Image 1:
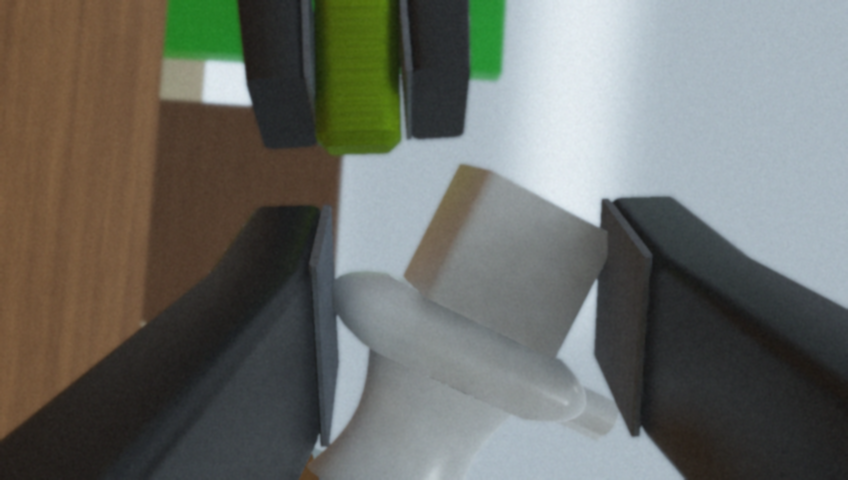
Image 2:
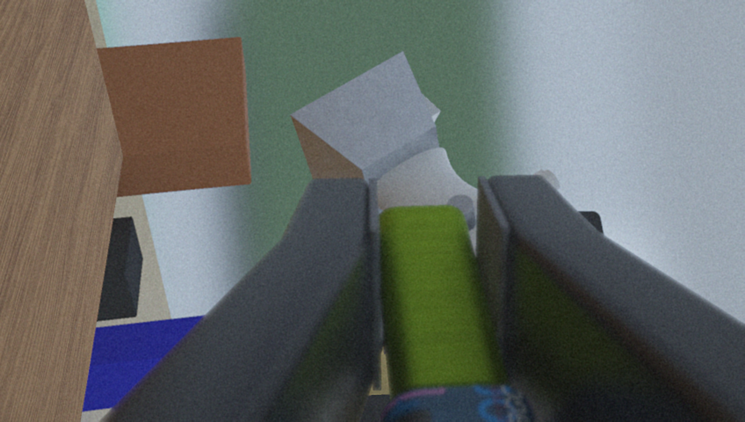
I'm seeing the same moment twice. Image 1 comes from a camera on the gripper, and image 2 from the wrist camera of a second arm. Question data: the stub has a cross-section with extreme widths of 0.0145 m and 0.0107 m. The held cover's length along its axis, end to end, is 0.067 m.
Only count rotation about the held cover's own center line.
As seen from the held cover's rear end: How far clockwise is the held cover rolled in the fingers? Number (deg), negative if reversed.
12
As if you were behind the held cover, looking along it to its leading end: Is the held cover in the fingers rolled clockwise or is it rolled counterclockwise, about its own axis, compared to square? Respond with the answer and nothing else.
clockwise
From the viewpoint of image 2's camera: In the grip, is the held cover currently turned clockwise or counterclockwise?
counterclockwise
